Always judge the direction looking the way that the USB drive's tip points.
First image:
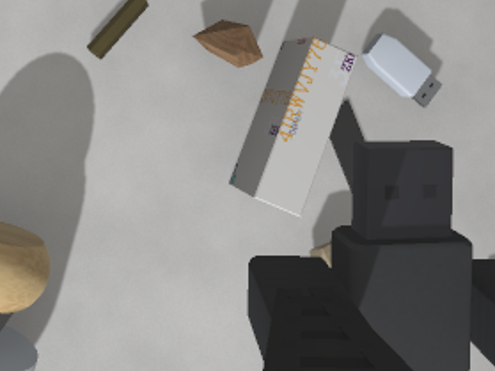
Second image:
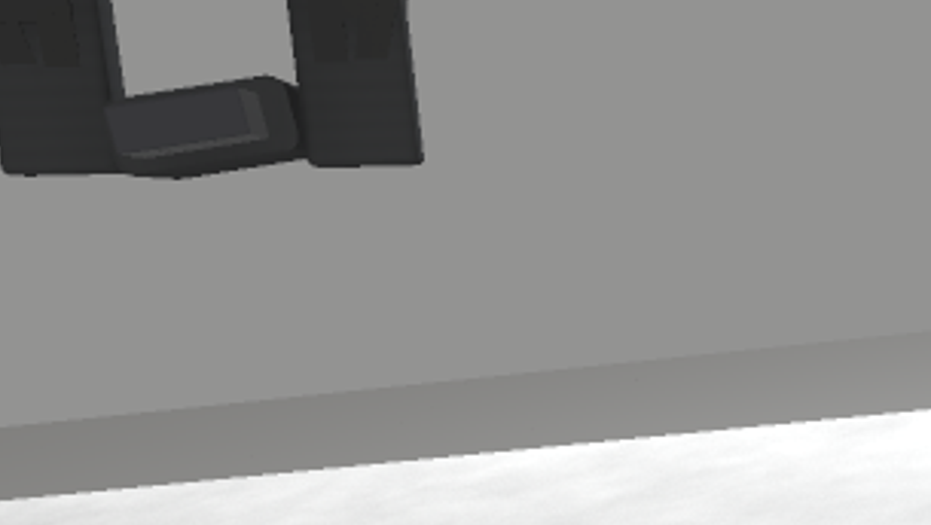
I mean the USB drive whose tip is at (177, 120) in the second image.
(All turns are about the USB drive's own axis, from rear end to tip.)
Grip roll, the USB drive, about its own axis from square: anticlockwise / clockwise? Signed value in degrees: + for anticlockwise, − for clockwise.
-8
